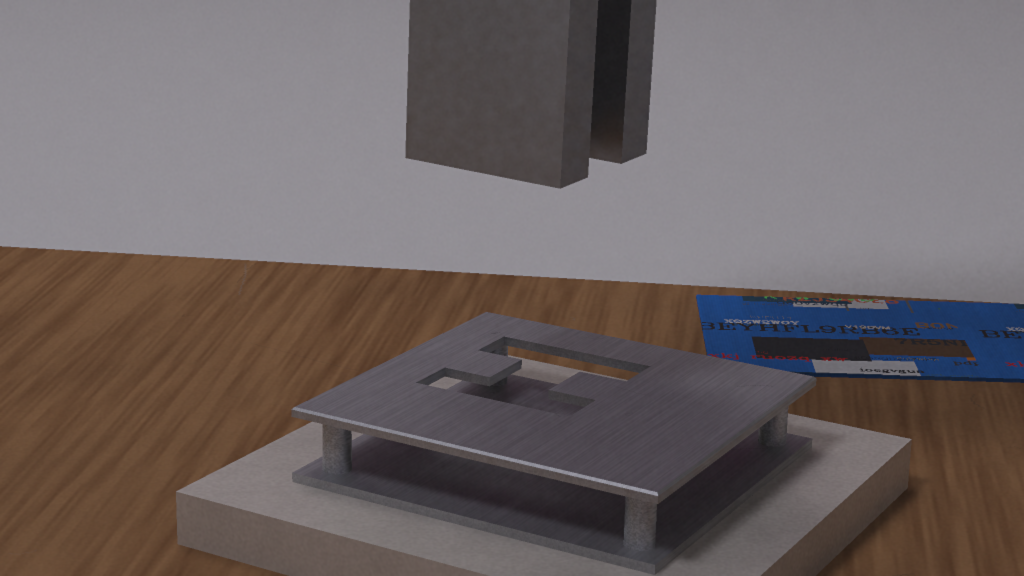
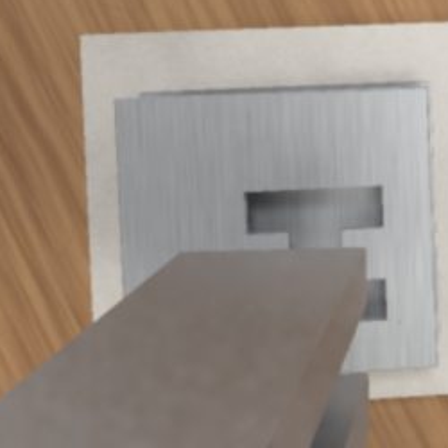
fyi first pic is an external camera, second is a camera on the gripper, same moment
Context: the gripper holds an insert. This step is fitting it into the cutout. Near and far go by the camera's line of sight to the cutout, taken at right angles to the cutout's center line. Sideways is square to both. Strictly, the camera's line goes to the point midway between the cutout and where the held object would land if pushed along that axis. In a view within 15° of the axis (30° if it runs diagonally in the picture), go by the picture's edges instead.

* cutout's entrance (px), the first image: (534, 374)
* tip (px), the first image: (527, 155)
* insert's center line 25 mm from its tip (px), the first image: (534, 11)
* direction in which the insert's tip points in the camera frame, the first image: [-0.04, 0.95, 0.31]
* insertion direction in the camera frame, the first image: [-0.02, 0.96, 0.29]
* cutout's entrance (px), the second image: (316, 256)
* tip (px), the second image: (275, 340)
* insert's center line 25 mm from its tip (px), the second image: (215, 436)
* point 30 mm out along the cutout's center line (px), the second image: (279, 318)
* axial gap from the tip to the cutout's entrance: 39.7 mm
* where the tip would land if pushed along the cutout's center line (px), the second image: (325, 253)
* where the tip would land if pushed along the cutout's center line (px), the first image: (522, 373)
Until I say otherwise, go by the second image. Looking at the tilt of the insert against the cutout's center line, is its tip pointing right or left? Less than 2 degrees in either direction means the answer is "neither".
neither
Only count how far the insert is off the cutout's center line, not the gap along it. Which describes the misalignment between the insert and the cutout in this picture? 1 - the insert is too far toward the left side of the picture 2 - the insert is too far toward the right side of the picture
2
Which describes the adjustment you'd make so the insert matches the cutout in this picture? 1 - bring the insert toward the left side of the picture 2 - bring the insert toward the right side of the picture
1
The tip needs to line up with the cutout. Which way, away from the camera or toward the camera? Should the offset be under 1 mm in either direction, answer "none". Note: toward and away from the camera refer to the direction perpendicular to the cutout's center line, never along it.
away
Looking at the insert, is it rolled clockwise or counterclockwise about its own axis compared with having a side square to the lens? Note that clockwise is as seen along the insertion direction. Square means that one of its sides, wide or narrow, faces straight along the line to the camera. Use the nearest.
counterclockwise
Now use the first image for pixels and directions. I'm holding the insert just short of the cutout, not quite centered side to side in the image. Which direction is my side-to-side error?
Leftward.
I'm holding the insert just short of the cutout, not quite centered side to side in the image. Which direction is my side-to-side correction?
Rightward.
